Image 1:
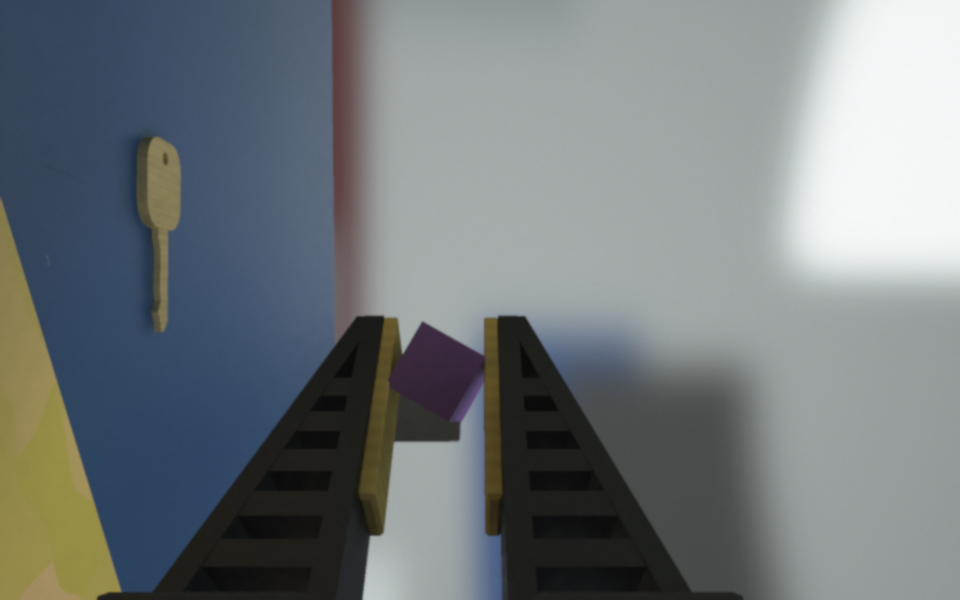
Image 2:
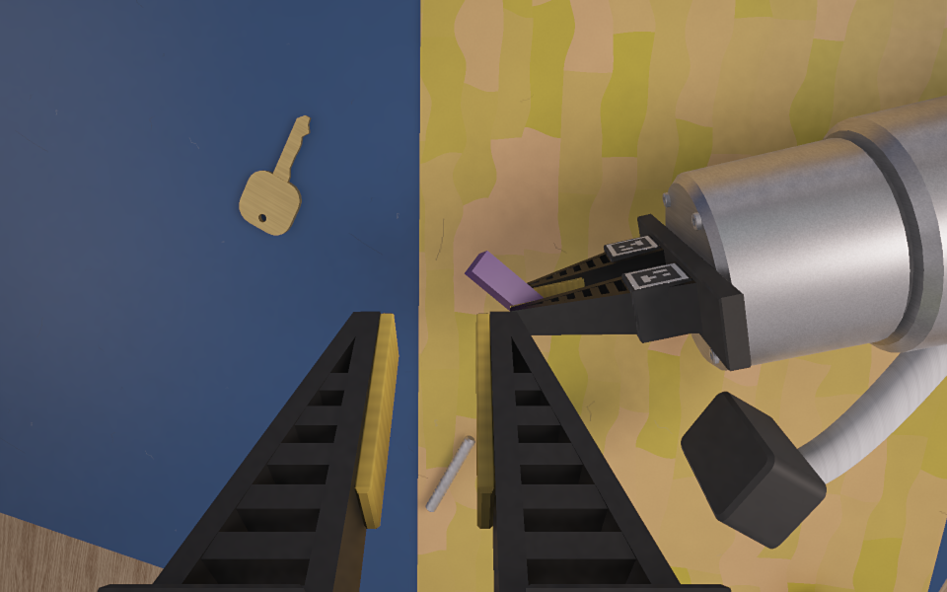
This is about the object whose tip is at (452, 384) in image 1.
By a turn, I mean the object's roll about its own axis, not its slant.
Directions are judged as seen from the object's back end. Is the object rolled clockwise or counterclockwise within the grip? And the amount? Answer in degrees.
clockwise, 30°
